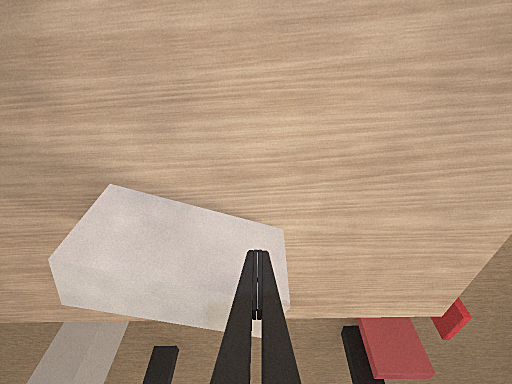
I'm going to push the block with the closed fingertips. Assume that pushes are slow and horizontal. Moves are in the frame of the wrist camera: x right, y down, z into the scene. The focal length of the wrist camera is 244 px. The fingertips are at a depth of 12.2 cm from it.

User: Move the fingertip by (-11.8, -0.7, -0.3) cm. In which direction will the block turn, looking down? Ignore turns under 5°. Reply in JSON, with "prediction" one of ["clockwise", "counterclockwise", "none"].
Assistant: {"prediction": "none"}
